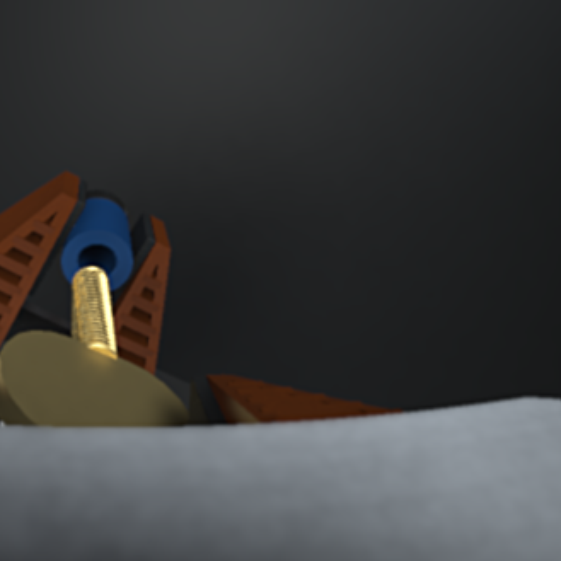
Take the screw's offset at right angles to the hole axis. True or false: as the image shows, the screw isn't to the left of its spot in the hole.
False
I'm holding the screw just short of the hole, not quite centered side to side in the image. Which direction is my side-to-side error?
Leftward.
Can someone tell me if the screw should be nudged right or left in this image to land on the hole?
It should be nudged right.
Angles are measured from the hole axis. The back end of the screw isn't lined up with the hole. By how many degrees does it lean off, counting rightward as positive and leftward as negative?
+2°
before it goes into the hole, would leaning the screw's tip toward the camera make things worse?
yes
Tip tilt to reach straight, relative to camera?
2° away from the camera.
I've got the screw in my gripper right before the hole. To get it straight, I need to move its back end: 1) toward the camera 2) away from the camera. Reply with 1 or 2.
1
